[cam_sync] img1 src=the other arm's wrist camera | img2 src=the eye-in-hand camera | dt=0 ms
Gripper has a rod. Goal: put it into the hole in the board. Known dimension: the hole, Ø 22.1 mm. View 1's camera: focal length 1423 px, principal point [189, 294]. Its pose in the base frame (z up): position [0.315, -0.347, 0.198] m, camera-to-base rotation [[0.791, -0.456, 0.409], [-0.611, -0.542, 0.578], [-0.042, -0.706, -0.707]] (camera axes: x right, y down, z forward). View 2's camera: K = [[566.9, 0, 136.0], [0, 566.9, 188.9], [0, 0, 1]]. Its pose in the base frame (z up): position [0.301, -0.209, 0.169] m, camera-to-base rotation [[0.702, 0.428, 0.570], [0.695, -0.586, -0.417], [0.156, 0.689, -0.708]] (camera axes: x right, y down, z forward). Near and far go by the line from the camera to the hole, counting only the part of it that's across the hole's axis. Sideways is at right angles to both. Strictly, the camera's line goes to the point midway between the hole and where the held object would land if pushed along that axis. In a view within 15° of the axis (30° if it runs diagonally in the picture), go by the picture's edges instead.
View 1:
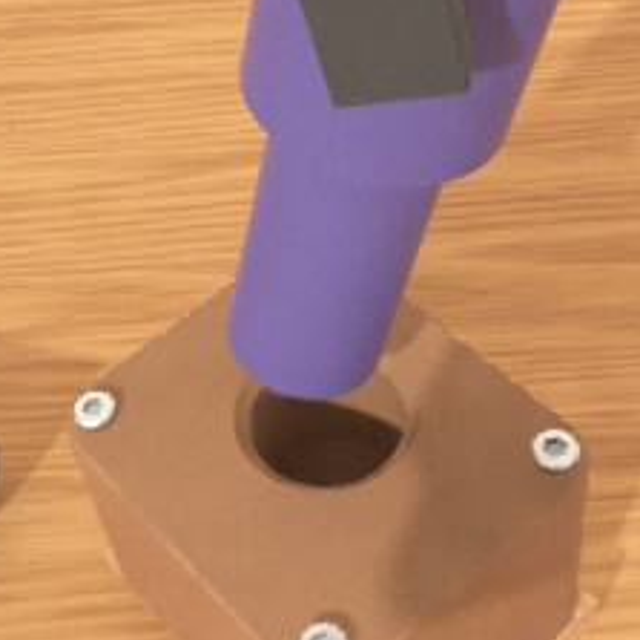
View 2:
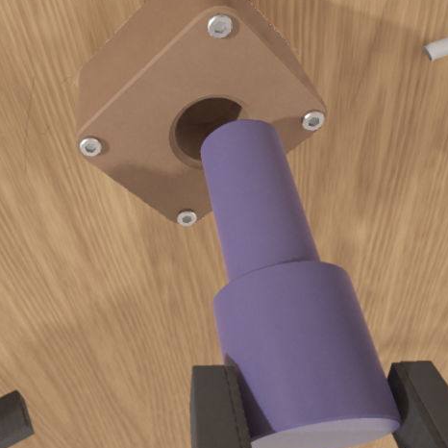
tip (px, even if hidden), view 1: [301, 343]
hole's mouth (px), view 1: [325, 411]
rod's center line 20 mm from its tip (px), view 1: [329, 246]
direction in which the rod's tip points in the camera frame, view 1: [-0.12, 0.65, 0.75]
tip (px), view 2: [238, 141]
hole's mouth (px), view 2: [213, 134]
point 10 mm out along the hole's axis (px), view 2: [219, 154]
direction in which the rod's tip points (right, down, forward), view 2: [-0.10, -0.81, 0.58]
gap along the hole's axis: 8.4 mm
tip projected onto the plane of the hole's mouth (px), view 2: [232, 125]
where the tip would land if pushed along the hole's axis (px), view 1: [307, 379]
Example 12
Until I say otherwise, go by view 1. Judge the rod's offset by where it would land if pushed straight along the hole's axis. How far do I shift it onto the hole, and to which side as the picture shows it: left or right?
1.9 mm to the right
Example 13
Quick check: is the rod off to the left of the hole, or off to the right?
It's off to the left.
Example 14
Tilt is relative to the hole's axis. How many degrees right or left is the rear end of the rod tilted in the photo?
16° right.
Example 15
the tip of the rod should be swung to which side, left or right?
right
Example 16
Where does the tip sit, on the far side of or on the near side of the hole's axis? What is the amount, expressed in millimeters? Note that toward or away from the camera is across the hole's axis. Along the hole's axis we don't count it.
5.8 mm to the far side
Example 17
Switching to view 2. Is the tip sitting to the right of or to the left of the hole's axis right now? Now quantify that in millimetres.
6.0 mm right
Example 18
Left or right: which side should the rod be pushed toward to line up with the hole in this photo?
left
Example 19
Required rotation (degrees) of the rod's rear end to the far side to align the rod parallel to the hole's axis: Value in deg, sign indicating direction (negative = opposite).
-16
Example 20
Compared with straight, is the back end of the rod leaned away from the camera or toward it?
Away from the camera
